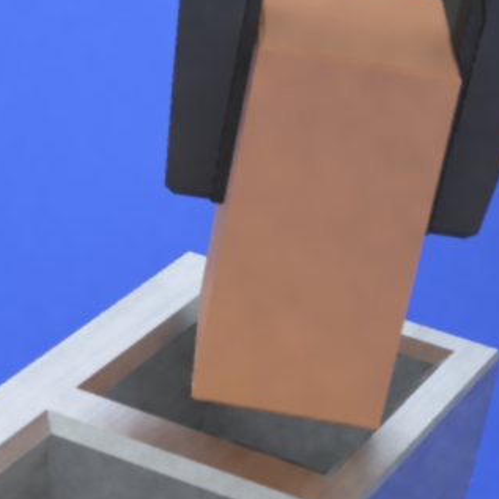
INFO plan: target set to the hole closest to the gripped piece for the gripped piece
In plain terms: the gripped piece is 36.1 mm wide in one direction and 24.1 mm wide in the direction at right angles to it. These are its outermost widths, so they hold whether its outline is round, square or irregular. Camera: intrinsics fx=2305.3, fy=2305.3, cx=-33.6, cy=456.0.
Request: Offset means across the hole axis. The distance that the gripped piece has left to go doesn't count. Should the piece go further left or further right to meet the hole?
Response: left

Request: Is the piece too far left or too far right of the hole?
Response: right

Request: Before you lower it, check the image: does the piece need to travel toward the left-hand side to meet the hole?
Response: Yes

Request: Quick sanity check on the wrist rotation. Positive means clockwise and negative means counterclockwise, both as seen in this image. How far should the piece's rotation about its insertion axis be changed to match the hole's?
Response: 22°

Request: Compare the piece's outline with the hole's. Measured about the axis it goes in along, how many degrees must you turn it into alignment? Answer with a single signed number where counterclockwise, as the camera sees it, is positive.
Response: -22 degrees

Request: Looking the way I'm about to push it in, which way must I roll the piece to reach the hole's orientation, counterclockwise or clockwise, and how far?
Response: Clockwise, 22°.
